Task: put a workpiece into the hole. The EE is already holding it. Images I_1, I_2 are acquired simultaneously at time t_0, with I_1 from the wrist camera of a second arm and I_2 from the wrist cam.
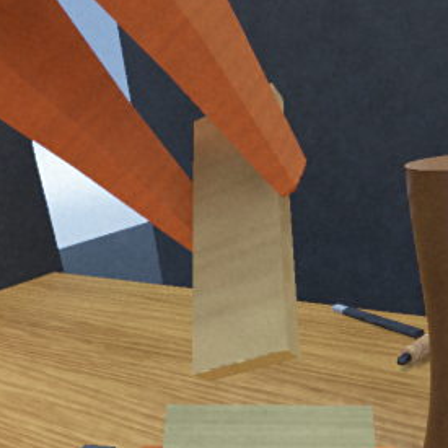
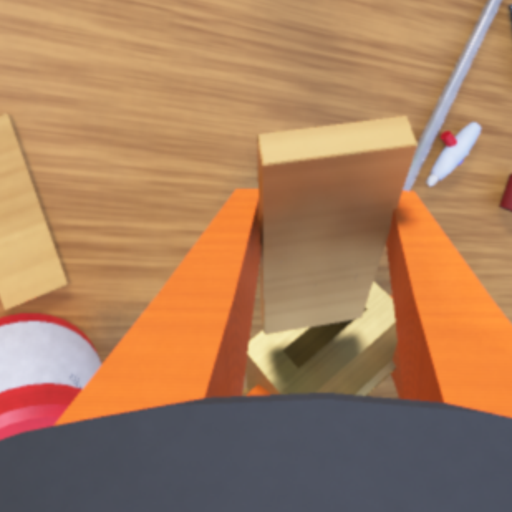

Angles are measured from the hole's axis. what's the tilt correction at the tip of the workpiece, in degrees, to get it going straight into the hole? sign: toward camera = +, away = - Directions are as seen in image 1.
+6°
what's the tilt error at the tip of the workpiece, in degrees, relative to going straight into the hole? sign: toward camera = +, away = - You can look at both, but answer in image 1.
-6°
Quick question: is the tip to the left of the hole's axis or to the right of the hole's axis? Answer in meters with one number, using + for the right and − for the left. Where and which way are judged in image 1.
-0.0044
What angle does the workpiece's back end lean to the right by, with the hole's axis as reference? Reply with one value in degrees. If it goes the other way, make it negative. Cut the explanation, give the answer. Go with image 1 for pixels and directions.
-3
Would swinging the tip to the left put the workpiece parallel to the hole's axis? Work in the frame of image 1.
Yes
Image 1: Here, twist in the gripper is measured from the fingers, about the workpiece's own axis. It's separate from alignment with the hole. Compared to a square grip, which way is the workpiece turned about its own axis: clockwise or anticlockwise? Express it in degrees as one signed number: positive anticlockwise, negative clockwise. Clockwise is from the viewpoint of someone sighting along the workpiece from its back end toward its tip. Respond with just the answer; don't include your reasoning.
12
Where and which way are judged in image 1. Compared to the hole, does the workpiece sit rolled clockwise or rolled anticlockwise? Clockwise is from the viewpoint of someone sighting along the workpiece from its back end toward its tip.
Clockwise
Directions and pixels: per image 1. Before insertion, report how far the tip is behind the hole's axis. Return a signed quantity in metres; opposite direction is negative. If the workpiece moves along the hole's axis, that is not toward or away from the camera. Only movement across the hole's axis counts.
0.0005
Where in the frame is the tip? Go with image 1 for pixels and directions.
(244, 366)
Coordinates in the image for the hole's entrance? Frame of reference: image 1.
(268, 426)
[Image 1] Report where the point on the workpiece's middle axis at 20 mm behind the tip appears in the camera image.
(242, 271)
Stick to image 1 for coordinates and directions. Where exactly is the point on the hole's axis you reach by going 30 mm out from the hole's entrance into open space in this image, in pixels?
(269, 282)
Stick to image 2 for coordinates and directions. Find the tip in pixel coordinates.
(311, 315)
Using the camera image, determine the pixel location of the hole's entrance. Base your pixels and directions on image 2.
(325, 329)
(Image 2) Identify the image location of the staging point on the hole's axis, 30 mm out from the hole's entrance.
(332, 255)
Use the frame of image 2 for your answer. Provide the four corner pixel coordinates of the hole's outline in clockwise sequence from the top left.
(282, 349), (351, 292), (367, 309), (298, 368)
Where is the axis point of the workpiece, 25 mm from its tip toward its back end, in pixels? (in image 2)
(319, 261)
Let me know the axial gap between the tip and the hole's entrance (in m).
0.0117
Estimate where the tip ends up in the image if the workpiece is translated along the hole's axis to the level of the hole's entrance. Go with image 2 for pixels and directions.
(309, 340)
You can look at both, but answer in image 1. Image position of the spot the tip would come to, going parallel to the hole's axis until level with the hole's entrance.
(243, 426)
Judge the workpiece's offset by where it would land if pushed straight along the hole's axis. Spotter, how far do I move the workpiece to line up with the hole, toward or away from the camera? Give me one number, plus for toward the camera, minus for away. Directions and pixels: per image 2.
-2.9 mm
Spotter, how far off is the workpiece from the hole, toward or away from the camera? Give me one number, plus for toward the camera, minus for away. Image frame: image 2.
+2.9 mm
